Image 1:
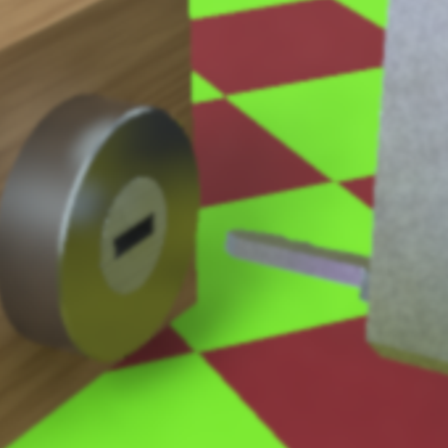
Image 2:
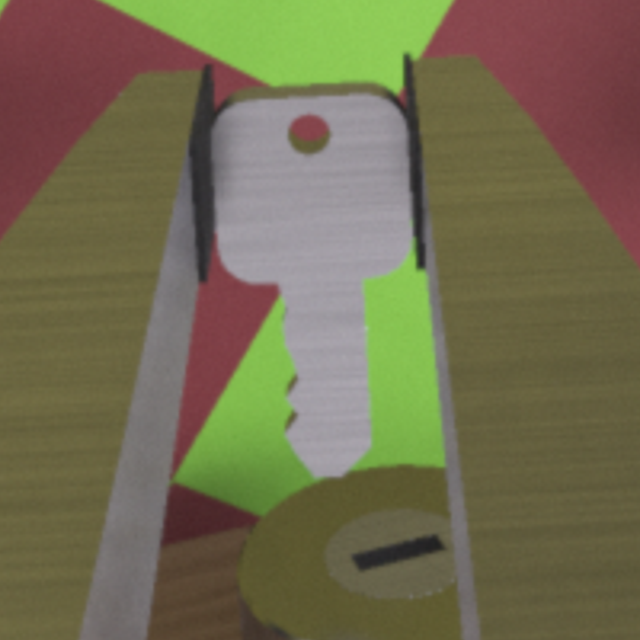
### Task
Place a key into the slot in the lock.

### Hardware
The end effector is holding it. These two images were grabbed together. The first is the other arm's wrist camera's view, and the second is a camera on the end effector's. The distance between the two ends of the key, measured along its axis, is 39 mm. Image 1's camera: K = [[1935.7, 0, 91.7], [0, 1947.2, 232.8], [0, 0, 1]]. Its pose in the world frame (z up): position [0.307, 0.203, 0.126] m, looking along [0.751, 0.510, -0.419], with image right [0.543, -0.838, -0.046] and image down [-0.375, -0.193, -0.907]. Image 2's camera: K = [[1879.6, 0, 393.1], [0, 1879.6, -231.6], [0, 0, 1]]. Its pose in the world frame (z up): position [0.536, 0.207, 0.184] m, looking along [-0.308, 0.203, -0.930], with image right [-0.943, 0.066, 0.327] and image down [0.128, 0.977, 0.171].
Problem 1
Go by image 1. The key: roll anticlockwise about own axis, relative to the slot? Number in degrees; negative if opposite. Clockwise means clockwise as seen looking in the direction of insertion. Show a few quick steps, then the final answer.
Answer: Across its tip, its midline runs from [229, 249] to [232, 229]
Matched to the slot, that would run from [231, 248] to [231, 230]
So it's rolled about 17° clockwise
Final answer: -17

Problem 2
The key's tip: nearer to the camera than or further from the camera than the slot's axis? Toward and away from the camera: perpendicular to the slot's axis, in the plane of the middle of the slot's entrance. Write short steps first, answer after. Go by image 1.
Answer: Image 1: tip at [231, 239], slot at [134, 235]
Image 2: tip at [328, 470], slot at [398, 552]
Let g be the gap along the axis, d the offset away from image 1's camera, and s the offset downward in image 1
s ≈ -2.3 mm
In image 1 it looks 11.7 mm out along the axis: 0.86 g + 0.51 d = 11.7
In image 2 it looks -6.4 mm across the axis (right is positive): -0.98 d + 0.2 s = -6.4
Solving: g = 10.0 mm, d = 6.1 mm
Final answer: Further
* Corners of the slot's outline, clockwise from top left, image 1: [113, 238], [153, 211], [154, 232], [114, 260]
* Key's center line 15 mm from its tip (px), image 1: [340, 265]
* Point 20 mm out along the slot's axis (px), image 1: [276, 270]
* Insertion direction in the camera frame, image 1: [-0.83, -0.20, 0.53]
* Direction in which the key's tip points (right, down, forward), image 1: [-0.83, -0.20, 0.53]
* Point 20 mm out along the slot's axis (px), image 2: [389, 366]
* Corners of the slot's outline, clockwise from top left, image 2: [350, 555], [436, 533], [446, 550], [359, 572]
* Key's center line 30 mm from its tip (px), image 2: [312, 180]
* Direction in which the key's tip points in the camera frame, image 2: [0.04, 0.98, 0.20]
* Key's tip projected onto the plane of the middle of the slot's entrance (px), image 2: [333, 562]
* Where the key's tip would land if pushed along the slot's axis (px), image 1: [162, 223]
